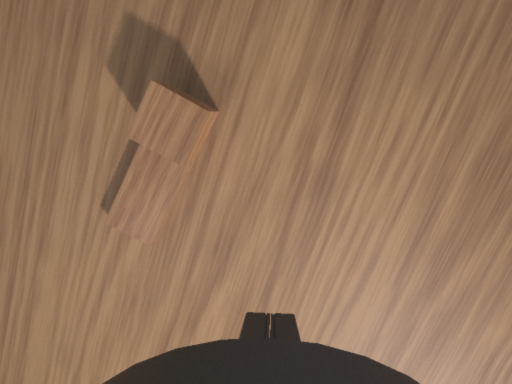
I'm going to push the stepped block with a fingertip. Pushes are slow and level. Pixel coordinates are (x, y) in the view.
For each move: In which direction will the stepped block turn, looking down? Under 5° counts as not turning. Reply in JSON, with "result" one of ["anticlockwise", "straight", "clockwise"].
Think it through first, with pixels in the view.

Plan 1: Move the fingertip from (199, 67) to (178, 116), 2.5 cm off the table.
Center of mass: (166, 147)
The line of the push goes through the center of mass.
That leaves almost no lever to turn it.
Answer: {"result": "straight"}
